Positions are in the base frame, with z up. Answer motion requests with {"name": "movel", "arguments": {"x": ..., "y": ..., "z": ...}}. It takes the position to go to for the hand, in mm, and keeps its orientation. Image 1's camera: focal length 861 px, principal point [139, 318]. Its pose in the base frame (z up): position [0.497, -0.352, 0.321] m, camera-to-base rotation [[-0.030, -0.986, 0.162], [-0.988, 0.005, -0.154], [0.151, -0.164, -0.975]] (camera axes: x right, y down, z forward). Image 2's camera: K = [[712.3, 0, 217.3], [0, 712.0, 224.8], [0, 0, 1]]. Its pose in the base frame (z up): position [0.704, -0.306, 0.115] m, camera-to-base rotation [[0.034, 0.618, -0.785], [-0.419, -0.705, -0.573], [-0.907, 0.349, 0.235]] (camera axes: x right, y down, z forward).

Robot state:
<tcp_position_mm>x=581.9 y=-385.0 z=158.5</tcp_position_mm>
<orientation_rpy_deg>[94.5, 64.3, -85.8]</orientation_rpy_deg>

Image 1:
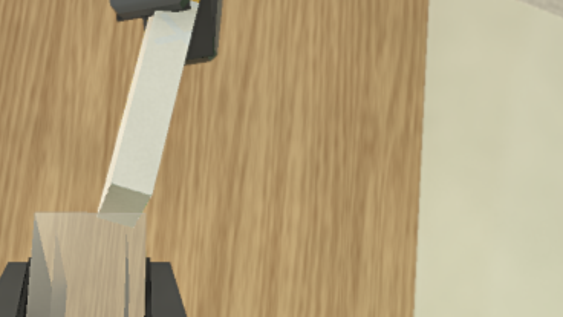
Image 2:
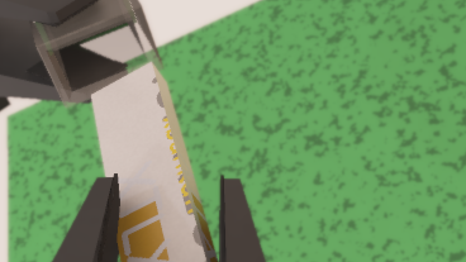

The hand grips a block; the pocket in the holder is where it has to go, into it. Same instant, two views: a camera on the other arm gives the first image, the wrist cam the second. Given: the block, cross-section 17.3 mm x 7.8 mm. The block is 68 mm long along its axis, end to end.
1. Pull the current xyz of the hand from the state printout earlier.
x=581.9 y=-385.0 z=158.5
